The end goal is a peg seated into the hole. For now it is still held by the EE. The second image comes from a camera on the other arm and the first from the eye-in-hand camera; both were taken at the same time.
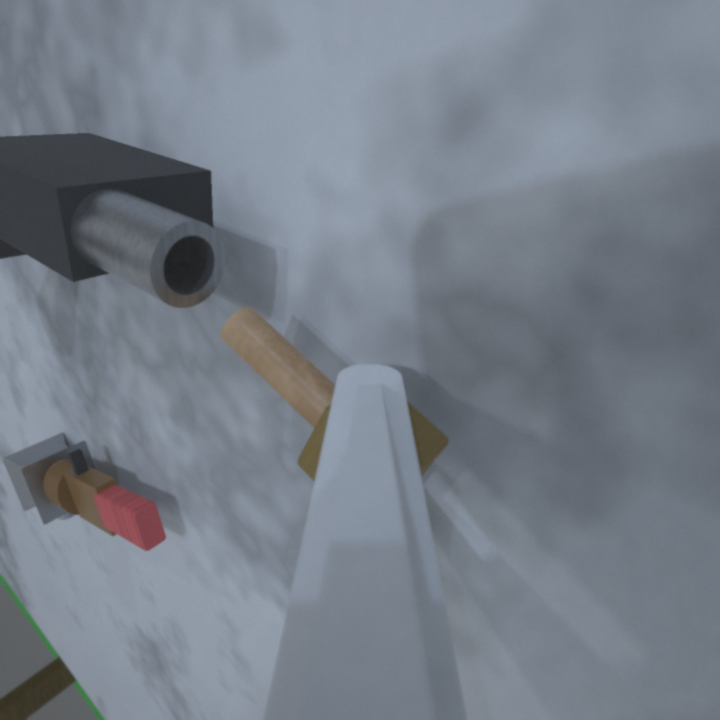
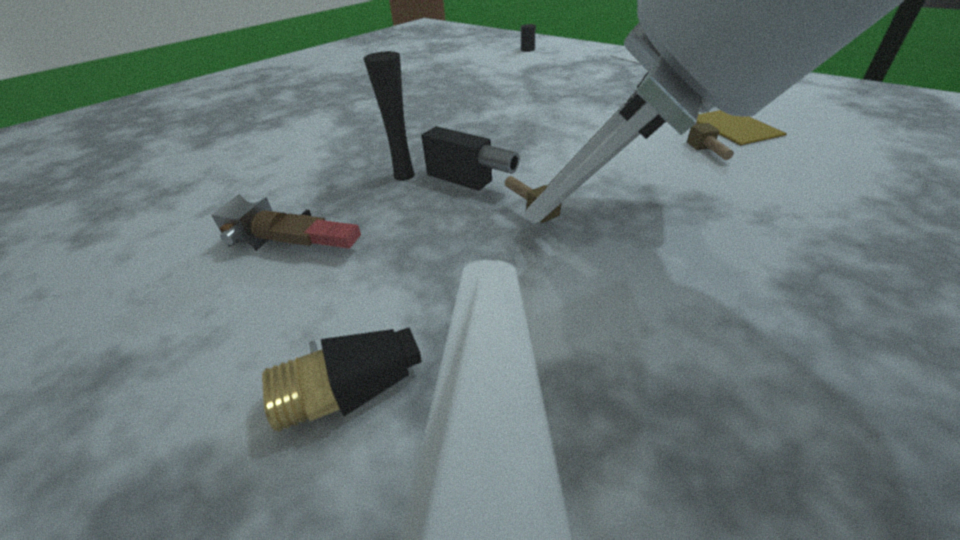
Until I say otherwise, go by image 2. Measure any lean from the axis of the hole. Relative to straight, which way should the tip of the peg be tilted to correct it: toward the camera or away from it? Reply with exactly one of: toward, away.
toward
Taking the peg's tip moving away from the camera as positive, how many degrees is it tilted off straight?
16°
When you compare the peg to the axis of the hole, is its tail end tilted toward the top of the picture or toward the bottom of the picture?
down
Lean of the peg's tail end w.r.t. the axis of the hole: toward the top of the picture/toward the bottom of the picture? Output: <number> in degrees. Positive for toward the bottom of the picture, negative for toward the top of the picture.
12
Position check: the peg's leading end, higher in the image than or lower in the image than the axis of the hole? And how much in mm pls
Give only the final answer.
10.8 mm lower
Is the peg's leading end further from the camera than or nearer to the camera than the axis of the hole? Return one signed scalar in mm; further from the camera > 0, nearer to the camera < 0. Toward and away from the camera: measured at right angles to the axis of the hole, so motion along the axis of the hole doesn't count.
-5.6
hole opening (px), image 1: (190, 265)
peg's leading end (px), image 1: (238, 324)
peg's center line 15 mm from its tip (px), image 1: (301, 384)
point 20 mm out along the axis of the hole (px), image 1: (287, 310)
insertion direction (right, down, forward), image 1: [-0.78, -0.38, 0.50]
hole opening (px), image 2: (514, 163)
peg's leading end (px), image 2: (509, 181)
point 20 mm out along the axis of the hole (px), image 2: (544, 170)
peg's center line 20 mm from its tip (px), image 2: (531, 195)
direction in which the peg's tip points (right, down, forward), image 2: [-0.57, -0.53, 0.63]
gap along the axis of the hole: 3.0 mm
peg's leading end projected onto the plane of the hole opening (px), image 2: (504, 180)
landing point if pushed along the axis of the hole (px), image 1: (225, 317)
